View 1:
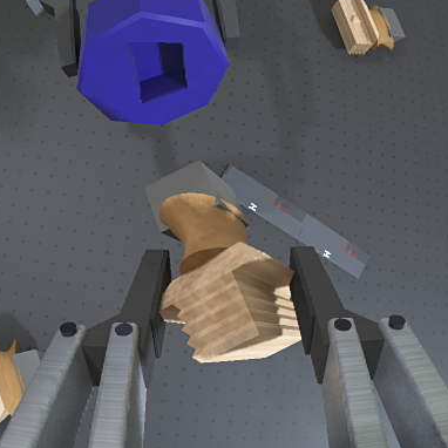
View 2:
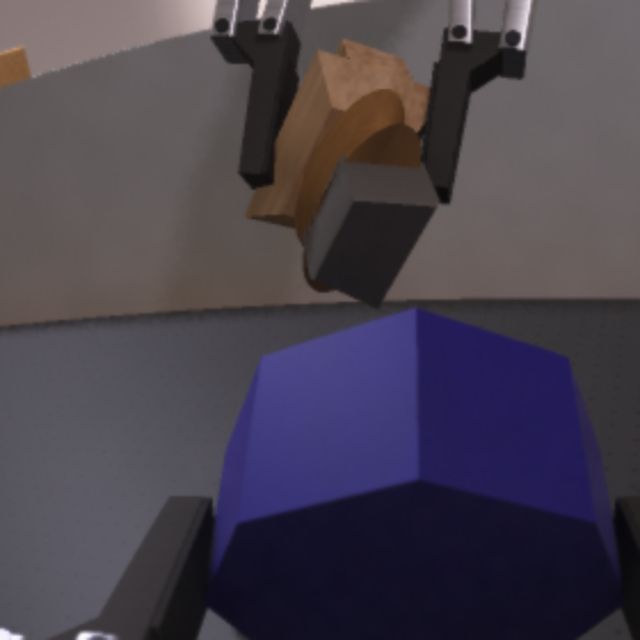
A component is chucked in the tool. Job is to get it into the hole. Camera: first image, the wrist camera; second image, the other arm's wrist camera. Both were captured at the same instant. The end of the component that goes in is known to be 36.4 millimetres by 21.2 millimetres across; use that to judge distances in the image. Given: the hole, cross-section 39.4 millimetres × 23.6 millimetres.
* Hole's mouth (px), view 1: [159, 70]
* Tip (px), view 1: [192, 187]
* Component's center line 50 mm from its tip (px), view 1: [244, 305]
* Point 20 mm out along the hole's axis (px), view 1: [163, 100]
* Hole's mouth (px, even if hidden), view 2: [393, 431]
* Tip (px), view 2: [370, 250]
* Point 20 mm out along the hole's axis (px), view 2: [394, 356]
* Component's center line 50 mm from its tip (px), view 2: [340, 150]
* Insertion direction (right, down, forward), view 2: [0.00, 0.81, -0.58]
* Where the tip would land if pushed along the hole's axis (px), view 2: [361, 450]
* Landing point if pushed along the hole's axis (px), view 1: [174, 77]

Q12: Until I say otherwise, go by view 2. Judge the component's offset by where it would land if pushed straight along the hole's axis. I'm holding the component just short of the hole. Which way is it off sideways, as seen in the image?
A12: Left.

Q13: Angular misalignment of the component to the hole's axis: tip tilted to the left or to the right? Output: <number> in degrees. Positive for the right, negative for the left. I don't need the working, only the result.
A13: +12

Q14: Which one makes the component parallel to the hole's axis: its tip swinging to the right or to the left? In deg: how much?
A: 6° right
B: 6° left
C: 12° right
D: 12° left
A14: D

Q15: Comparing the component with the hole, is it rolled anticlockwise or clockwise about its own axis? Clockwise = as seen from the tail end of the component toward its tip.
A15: Anticlockwise

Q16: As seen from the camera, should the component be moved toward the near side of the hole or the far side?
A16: near

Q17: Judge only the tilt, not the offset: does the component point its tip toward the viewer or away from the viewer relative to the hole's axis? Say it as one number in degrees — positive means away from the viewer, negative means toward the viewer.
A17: -1
